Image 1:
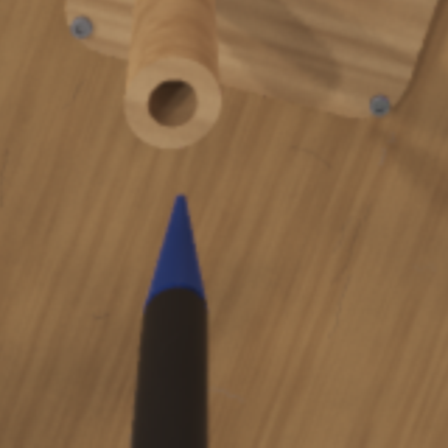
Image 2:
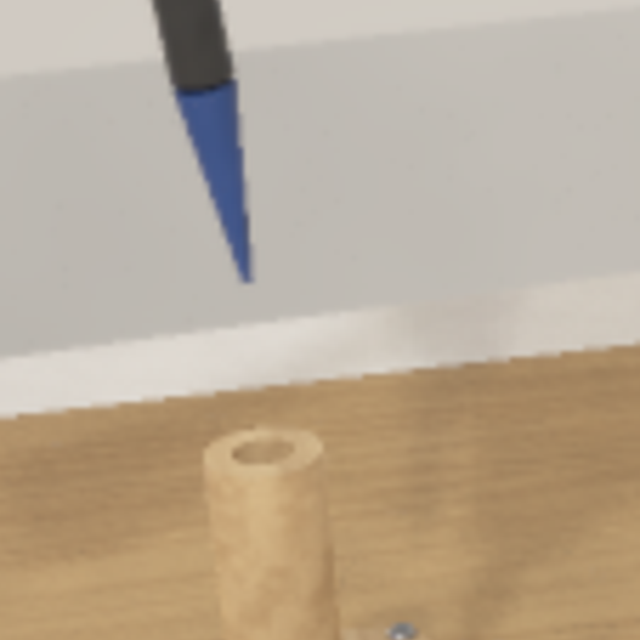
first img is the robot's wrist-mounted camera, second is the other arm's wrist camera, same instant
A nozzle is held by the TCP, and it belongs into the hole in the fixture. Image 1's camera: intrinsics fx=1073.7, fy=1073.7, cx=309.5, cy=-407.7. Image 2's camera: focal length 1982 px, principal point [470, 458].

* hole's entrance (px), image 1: [172, 103]
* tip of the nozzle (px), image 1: [180, 199]
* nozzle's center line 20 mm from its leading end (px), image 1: [177, 281]
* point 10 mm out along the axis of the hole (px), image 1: [172, 137]
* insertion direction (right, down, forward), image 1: [-0.12, -0.09, 0.99]
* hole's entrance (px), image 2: [263, 451]
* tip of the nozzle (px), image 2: [247, 280]
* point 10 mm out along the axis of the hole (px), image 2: [256, 384]
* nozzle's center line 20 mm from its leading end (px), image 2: [216, 137]
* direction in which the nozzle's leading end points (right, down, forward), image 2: [0.15, 0.86, 0.48]
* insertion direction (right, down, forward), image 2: [0.05, 0.91, 0.42]
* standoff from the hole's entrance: 24.2 mm
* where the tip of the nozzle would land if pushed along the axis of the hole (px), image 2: [265, 446]
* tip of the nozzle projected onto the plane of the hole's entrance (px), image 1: [181, 107]
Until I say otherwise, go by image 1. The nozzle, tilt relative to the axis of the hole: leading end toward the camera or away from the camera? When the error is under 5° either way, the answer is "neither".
away
